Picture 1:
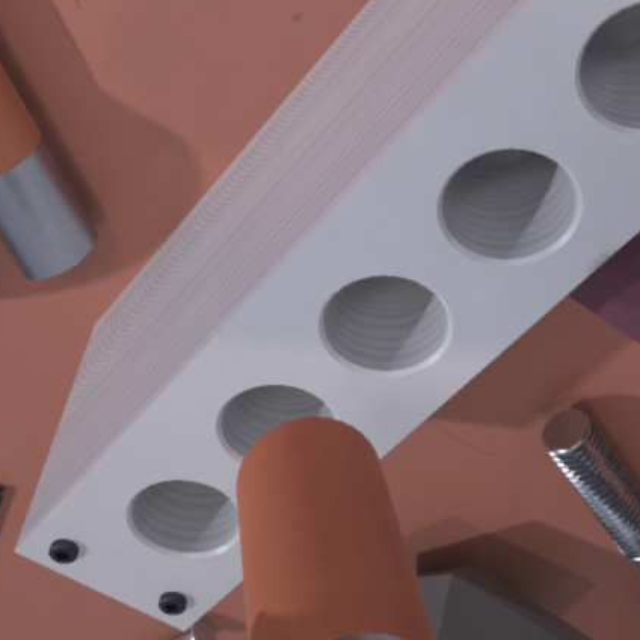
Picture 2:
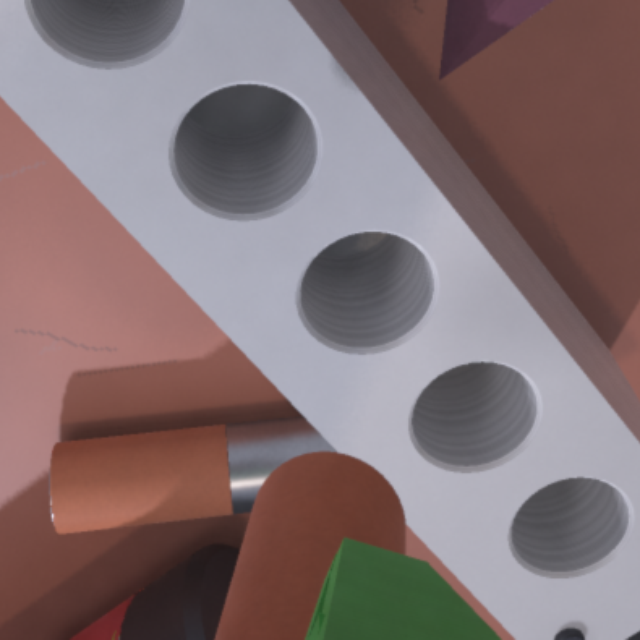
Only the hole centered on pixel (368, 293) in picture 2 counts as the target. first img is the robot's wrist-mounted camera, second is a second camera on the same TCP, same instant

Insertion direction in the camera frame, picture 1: [0.03, -0.50, 0.87]
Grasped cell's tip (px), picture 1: [309, 480]
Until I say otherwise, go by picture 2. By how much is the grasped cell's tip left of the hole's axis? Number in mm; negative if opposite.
9
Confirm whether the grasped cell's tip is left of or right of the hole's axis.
Left
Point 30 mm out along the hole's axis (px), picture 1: [384, 533]
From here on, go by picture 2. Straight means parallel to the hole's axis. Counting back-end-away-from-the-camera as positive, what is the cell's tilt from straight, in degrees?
-17 degrees
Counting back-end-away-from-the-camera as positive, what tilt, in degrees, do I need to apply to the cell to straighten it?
17 degrees
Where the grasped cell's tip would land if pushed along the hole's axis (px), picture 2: [296, 337]
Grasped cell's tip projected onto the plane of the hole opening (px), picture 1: [324, 286]
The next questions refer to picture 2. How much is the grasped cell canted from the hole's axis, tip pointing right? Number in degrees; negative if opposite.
9
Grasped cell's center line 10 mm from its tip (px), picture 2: [319, 585]
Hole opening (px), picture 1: [385, 327]
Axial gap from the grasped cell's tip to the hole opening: 29 mm
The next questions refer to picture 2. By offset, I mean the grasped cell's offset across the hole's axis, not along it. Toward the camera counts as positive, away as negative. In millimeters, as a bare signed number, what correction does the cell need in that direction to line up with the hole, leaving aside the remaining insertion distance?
4
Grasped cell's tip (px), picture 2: [328, 522]
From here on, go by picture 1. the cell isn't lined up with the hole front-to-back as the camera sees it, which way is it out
forward, toward the camera
